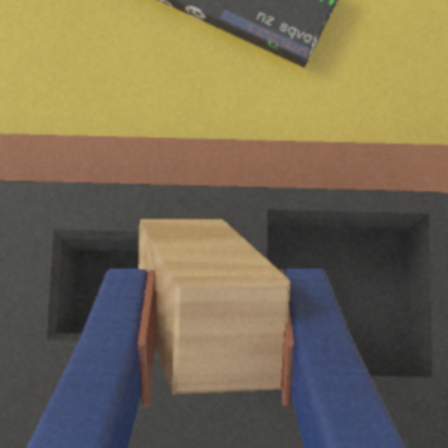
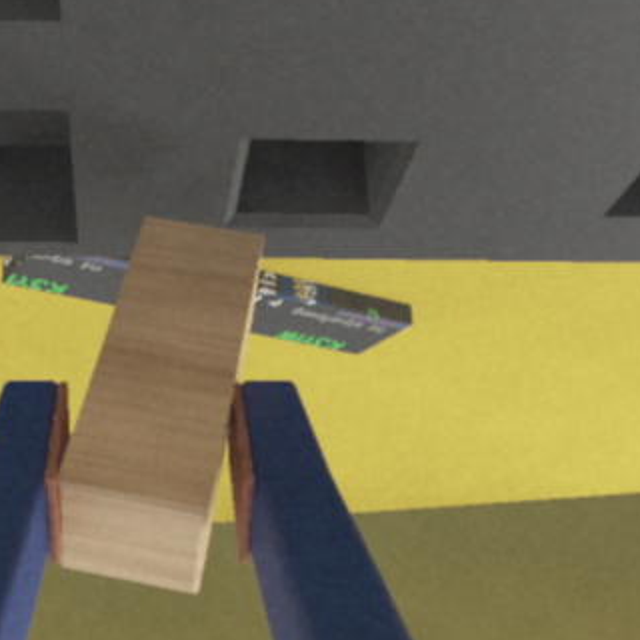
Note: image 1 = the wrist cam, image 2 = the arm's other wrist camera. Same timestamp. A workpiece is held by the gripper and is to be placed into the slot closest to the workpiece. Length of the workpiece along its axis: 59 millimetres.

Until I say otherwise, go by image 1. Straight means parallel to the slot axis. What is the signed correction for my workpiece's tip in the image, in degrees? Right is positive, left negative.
11.6°
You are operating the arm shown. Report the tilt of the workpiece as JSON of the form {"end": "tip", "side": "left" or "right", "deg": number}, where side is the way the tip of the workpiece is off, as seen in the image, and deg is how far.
{"end": "tip", "side": "left", "deg": 11.6}
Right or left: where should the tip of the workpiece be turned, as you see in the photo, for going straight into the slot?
right
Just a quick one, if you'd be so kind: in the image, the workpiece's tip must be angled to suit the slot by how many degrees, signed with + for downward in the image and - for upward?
+21.9°
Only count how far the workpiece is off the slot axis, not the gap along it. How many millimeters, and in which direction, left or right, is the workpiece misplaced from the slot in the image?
20.5 mm, right
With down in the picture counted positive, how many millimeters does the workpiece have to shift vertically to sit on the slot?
5.0 mm
